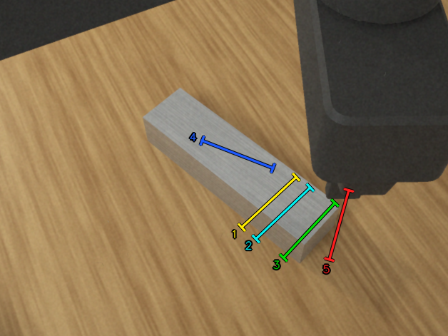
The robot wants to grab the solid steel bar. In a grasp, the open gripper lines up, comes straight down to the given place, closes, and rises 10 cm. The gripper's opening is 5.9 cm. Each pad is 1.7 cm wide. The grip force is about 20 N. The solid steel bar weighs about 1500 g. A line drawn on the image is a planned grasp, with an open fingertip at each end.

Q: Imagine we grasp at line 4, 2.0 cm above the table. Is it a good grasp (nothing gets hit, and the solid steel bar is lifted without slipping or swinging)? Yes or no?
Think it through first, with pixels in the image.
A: Open fingertips: (202, 140) and (272, 168)
Way in: a finger hits the solid steel bar at (194, 139).
Answer: No
